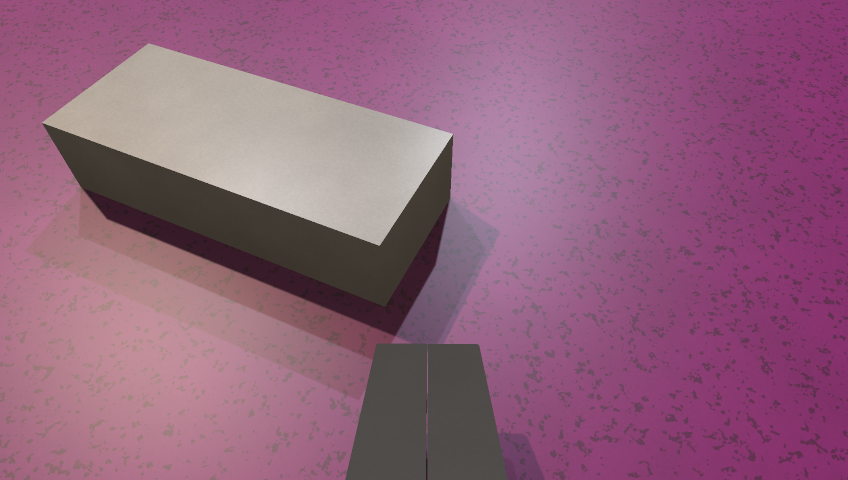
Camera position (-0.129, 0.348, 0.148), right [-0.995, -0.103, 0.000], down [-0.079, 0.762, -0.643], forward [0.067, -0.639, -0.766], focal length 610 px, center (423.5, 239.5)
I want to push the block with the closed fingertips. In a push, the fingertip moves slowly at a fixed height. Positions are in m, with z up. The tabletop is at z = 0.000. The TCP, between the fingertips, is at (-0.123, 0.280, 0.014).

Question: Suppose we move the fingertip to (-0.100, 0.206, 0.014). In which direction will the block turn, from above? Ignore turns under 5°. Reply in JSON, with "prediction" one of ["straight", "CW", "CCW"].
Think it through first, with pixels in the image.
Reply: The push goes from (427, 384) to (379, 166).
In the image, it goes mostly up.
The center of mass is at (255, 162).
The push's line passes right of the center of mass.
Pushing up, right of the center of mass, turns it counterclockwise.
Answer: {"prediction": "CCW"}

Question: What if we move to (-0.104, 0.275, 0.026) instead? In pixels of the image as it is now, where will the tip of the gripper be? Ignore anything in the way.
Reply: (349, 332)

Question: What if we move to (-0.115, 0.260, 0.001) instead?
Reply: (405, 335)

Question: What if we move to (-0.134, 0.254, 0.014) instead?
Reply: (477, 298)
